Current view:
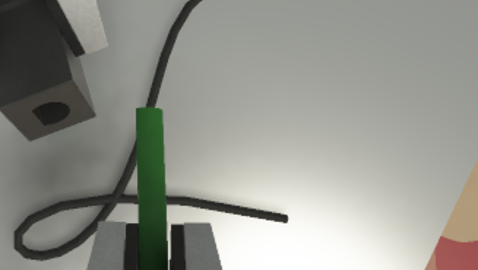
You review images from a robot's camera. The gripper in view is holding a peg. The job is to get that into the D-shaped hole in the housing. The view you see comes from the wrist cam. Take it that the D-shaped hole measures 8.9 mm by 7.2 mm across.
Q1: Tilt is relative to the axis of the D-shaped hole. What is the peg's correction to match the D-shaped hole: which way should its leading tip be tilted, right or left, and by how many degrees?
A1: Left, 16 degrees
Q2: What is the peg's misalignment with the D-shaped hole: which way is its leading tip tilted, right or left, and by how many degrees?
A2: Right, 16 degrees
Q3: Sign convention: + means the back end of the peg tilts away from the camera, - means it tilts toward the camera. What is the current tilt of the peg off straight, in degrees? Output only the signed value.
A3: +17
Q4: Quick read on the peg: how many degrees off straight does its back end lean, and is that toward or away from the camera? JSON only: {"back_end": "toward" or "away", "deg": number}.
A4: {"back_end": "away", "deg": 17}
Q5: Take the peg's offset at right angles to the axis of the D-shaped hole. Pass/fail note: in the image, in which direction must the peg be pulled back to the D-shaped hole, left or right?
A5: Left
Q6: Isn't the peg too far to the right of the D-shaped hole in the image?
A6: Yes
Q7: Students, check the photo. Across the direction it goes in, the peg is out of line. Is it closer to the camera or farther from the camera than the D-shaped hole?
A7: Farther
